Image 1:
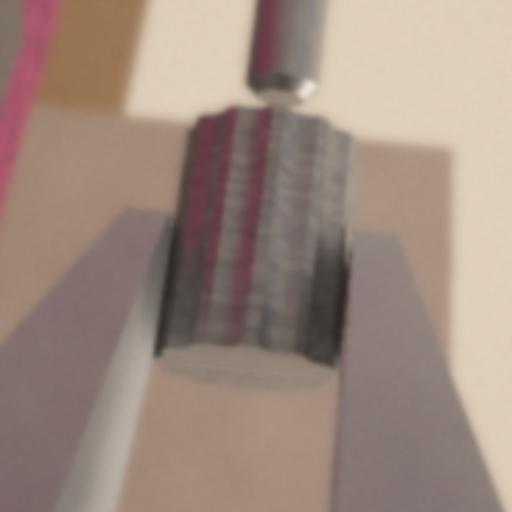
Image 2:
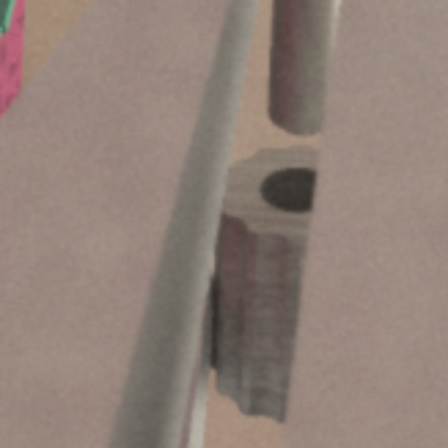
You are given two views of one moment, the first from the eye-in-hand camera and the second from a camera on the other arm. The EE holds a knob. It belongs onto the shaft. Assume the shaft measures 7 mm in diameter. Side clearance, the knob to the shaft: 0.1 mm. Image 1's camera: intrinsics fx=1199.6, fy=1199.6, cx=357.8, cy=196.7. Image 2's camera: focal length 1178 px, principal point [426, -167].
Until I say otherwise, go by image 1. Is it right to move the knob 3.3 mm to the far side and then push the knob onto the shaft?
No. Tilt the knob's tail end 6 degrees to the far side, pivoting on its leading end. Then make that move, and guide it straight on.
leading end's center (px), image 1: [274, 143]
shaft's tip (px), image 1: [280, 99]
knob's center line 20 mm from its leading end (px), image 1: [247, 362]
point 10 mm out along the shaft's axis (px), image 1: [267, 202]
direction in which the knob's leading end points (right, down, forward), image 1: [0.08, -0.92, 0.38]
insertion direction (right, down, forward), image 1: [0.10, -0.96, 0.28]
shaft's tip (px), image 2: [303, 121]
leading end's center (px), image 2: [298, 189]
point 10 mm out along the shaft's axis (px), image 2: [298, 202]
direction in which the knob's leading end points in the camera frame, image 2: [0.08, -0.95, -0.30]
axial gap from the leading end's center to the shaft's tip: 5.4 mm
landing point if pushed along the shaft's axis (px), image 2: [301, 143]
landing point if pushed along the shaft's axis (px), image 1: [281, 86]
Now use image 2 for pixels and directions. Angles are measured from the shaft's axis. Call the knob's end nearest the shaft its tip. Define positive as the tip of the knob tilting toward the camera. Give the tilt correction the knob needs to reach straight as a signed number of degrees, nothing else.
6
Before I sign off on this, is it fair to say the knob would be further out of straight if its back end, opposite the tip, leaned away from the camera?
No
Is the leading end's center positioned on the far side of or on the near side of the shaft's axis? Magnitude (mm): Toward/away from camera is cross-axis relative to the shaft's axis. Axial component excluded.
near side, 3.3 mm
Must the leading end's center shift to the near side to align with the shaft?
no
